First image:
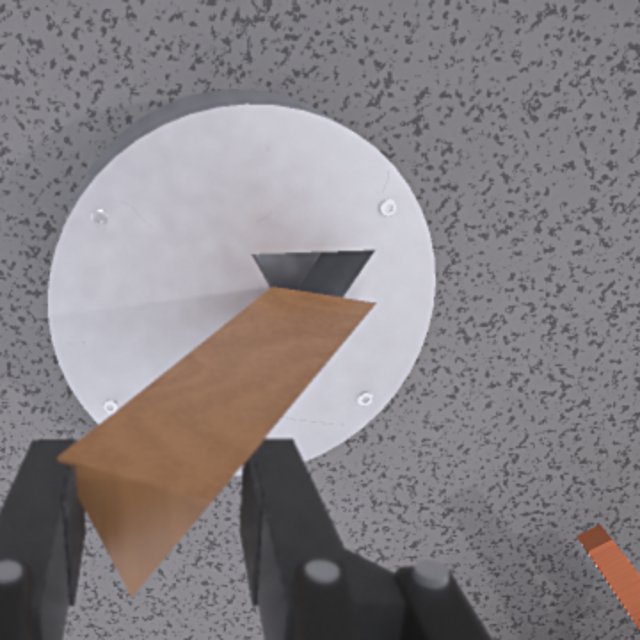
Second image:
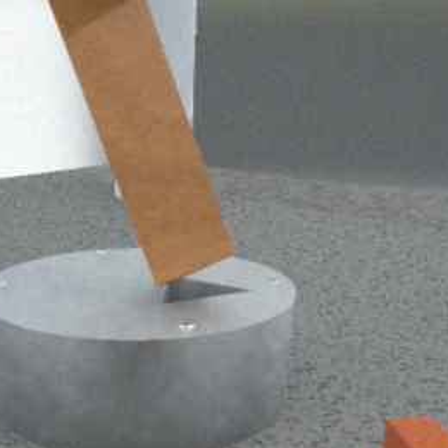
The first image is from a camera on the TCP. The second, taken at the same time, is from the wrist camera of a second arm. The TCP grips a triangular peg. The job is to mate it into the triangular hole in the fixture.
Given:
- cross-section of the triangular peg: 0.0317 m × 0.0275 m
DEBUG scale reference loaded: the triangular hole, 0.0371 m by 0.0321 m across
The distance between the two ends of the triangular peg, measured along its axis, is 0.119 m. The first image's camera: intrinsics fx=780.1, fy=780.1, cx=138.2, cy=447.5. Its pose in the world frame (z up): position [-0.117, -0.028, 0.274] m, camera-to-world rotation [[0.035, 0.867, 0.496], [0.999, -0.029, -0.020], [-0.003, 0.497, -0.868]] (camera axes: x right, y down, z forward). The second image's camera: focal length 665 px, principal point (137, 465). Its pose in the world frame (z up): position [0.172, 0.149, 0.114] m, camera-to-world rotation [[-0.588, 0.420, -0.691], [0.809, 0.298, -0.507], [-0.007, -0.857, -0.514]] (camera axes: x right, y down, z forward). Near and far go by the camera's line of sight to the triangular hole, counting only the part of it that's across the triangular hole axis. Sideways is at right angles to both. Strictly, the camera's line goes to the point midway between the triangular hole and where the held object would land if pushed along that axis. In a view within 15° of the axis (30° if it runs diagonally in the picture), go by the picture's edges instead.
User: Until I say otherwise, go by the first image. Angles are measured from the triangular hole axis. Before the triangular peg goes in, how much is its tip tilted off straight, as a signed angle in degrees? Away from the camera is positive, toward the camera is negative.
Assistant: +17°
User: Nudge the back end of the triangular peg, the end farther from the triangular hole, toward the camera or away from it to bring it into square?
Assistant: Away from it
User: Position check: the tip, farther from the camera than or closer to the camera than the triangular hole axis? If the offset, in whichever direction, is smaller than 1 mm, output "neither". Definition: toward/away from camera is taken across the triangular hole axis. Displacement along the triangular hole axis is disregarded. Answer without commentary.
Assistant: farther
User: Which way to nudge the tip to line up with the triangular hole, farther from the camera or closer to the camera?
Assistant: closer
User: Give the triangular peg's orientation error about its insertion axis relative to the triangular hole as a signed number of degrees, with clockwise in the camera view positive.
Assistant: 2°
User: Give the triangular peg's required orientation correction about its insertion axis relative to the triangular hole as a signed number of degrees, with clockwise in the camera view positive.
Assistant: -2°
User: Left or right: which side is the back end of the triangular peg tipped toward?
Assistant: Left
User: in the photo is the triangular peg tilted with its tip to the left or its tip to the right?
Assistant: right
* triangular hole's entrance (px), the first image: (310, 286)
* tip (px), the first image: (319, 323)
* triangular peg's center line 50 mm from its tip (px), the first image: (261, 384)
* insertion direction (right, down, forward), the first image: [0.00, -0.50, 0.87]
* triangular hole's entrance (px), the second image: (195, 289)
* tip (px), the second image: (186, 274)
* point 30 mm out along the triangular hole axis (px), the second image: (198, 204)
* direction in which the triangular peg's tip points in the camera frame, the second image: [0.37, 0.91, 0.20]
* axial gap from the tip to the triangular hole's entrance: 8 mm
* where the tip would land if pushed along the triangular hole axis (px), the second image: (186, 296)
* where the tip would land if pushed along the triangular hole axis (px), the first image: (314, 315)
